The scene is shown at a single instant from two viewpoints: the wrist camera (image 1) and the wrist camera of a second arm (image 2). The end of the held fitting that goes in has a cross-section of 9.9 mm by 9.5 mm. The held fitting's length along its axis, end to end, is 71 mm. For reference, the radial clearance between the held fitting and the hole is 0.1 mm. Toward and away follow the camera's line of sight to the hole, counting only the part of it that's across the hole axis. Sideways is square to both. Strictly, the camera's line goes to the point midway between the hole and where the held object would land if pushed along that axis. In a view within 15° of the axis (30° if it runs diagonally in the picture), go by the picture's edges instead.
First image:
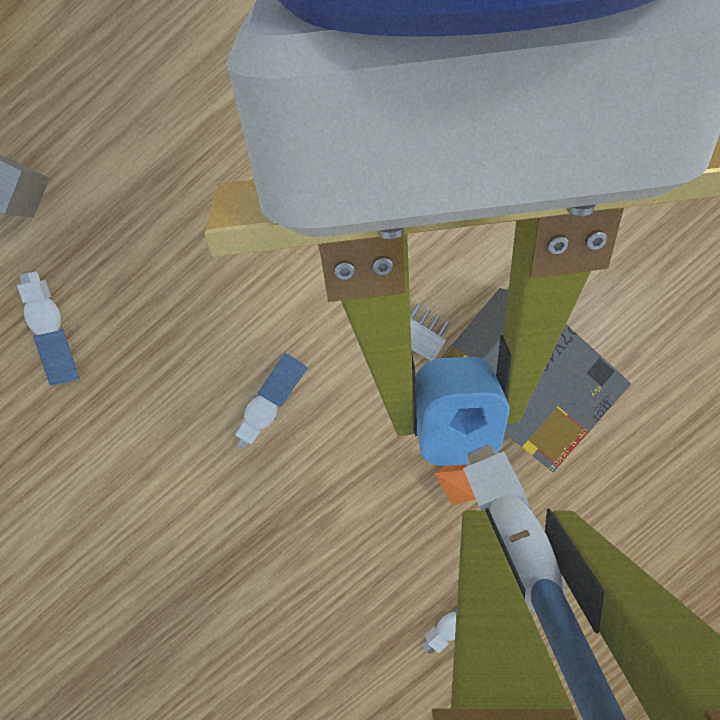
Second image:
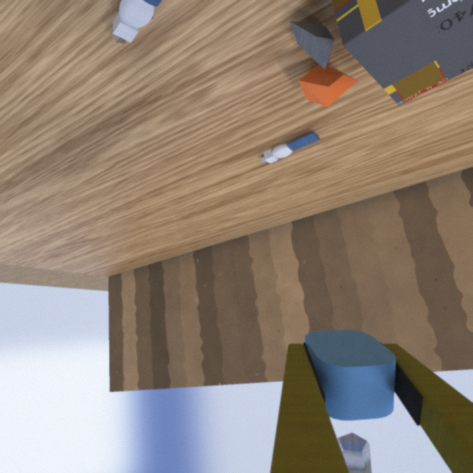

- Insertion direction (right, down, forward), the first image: [-0.08, -0.60, 0.80]
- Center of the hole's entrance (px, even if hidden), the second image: [353, 402]
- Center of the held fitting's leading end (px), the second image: [352, 442]
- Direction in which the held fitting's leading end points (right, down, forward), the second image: [-0.10, -0.99, -0.13]
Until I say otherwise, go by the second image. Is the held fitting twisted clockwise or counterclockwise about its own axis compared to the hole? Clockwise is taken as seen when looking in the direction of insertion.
Counterclockwise
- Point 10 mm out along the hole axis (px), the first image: [478, 448]
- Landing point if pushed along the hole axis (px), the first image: [469, 421]
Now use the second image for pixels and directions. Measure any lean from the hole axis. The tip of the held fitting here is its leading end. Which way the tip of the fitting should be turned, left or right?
It should be turned to the right.
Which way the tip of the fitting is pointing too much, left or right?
It points too much to the left.
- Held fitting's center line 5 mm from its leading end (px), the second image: [353, 457]
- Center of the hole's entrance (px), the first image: [468, 421]
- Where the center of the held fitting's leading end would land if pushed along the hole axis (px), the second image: [353, 402]
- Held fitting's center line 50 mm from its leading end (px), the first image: [579, 666]
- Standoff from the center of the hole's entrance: 13.0 mm
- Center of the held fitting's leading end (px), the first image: [481, 457]
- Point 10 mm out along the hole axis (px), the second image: [352, 433]
